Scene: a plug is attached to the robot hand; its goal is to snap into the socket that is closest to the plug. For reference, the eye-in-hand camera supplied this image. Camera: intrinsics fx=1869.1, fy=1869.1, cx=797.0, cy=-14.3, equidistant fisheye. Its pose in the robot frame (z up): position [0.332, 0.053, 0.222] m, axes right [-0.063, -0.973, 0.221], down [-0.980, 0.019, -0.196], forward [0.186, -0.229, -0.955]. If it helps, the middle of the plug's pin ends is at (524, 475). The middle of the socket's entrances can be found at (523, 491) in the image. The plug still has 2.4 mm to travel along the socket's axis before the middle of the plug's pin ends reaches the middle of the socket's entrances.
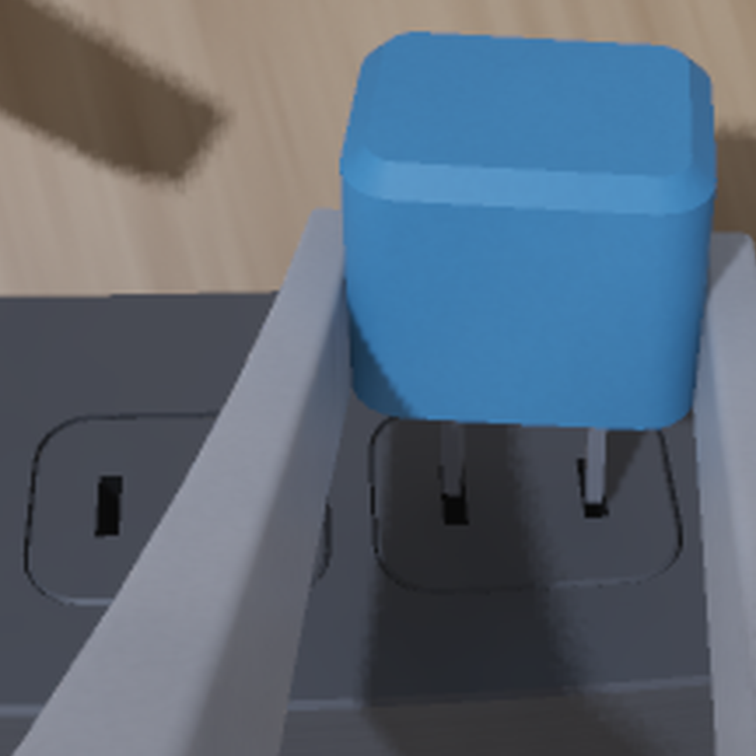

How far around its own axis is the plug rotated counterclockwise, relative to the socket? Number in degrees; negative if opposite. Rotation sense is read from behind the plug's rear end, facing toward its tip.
-8
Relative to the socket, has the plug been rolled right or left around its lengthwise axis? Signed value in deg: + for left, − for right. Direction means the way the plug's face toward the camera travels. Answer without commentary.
8
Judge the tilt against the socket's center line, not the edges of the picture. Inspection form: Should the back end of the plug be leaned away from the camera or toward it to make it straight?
The back end should be leaned 3° toward the camera.
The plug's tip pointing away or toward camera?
toward
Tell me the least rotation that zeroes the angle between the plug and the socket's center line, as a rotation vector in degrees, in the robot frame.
[0, -3, 0]
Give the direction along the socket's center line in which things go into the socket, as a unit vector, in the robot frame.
[-0.68, 0.00, -0.73]
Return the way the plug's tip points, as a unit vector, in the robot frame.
[-0.73, 0.00, -0.69]
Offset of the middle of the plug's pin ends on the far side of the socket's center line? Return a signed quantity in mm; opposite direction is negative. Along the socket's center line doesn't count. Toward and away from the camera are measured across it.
0.0
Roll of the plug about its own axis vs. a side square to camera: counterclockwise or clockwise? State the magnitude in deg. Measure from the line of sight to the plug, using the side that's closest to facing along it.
clockwise, 2 degrees
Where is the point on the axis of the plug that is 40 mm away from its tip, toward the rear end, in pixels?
(532, 117)
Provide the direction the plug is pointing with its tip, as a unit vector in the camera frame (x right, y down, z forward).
[-0.11, 0.85, 0.52]
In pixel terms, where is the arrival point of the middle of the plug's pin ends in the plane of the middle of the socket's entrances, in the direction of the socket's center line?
(523, 491)
